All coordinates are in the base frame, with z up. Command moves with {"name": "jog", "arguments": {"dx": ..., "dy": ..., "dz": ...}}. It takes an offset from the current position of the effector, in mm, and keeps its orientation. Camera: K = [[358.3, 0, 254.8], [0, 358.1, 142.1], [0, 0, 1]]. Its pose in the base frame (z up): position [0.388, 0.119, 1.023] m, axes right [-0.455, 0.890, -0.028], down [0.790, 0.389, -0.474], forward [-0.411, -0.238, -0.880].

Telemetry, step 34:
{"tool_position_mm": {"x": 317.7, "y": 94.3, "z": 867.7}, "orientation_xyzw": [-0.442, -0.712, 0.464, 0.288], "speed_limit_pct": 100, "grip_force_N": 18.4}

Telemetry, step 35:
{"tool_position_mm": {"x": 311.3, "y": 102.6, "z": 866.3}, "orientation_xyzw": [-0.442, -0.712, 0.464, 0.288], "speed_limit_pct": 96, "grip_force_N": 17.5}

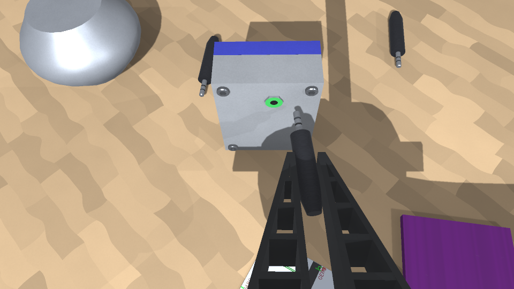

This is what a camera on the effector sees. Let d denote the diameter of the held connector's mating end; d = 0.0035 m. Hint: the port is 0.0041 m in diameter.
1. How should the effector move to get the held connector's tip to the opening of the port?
{"name": "jog", "arguments": {"dx": 0.3, "dy": -12.7, "dz": 0.9}}

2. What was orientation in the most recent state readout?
[-0.442, -0.712, 0.464, 0.288]

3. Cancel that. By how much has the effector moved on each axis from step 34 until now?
{"x": -6.4, "y": 8.3, "z": -1.4}
